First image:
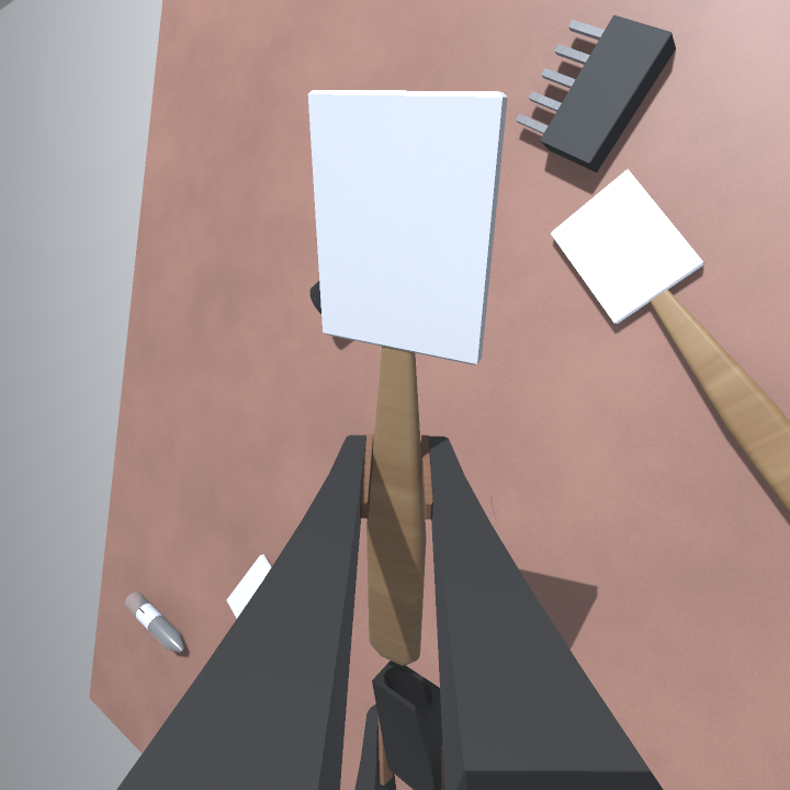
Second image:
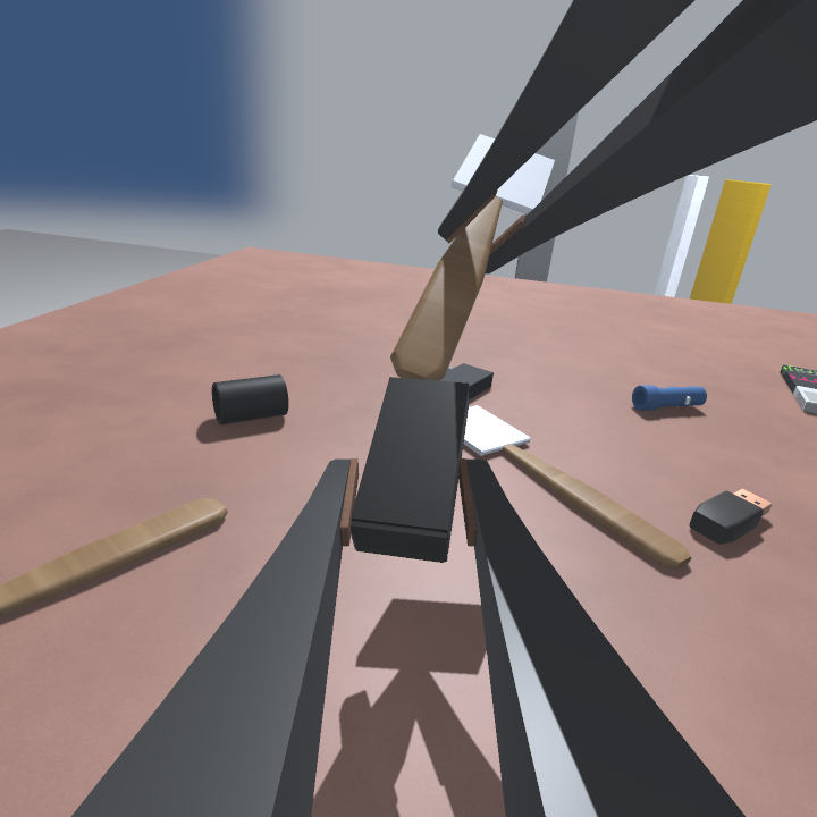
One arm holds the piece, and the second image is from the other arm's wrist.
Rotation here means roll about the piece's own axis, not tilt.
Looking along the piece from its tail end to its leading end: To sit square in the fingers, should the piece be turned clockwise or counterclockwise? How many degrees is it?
25° counterclockwise
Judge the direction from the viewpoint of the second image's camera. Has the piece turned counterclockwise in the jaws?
yes
